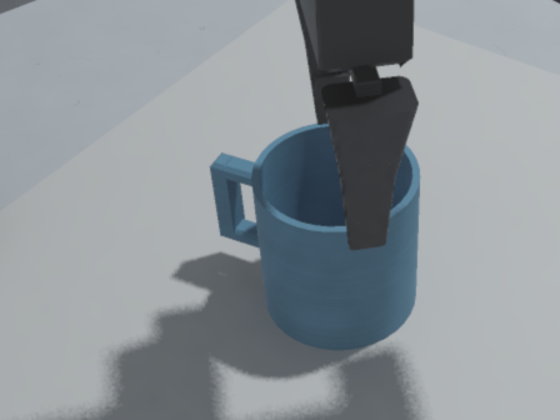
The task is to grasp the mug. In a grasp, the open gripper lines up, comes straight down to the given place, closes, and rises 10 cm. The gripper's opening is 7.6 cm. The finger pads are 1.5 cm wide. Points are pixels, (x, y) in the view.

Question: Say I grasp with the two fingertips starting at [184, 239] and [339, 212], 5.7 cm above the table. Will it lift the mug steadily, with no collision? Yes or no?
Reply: Yes
